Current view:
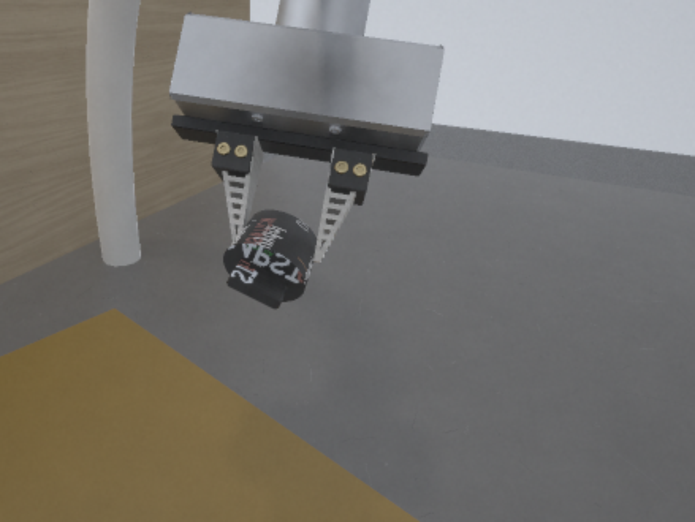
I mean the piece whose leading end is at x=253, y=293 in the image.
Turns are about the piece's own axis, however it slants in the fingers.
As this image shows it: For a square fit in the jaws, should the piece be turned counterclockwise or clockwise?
Counterclockwise
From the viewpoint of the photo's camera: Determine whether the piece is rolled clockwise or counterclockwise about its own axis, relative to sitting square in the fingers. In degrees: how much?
18 deg clockwise
